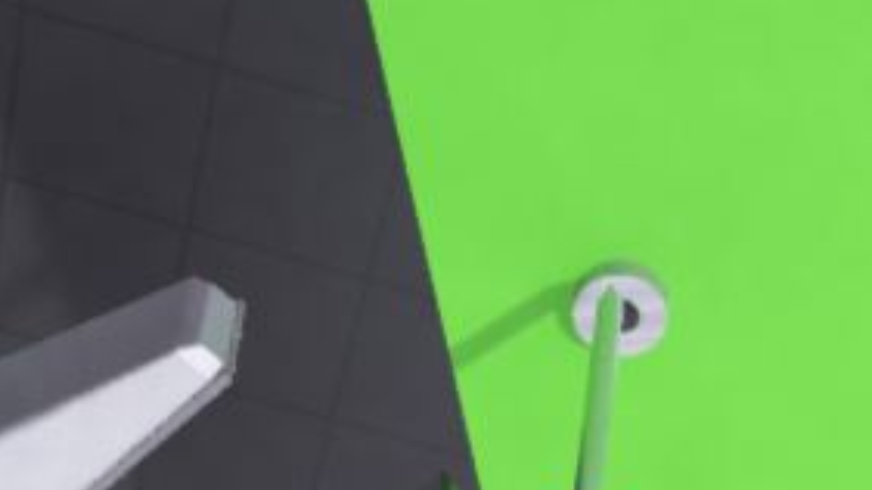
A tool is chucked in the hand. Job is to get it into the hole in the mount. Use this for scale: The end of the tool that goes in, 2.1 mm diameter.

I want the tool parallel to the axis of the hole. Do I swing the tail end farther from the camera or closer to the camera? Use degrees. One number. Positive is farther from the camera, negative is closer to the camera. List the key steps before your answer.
Tip at (611, 284)
20 mm back along its center line: (595, 431)
If it were straight, that would be at (595, 431)
The difference has a component of 0.0 px farther from the camera
At about 11.16 px/mm, that's 0.0 / 11.16 = 0.0 mm
Its tail end leans asin(0.0 / 20) = 0° that way
Answer: 0

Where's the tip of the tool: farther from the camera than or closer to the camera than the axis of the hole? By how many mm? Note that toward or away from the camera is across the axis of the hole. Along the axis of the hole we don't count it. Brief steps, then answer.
Tip at (611, 284), hole at (620, 316)
Gap along the axis ≈ 1.7 mm
Pushed straight in, it lands at (613, 273)
Its miss has a component of 41.6 px closer to the camera
Scale that way ≈ 10.57 px/mm
Offset = 41.6 / 10.57 = 3.9 mm
Answer: closer, 3.9 mm

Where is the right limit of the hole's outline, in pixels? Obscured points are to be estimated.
(640, 318)

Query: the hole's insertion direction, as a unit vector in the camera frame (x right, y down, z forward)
[0.05, -0.66, 0.75]

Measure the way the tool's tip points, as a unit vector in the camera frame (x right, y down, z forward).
[0.05, -0.66, 0.75]
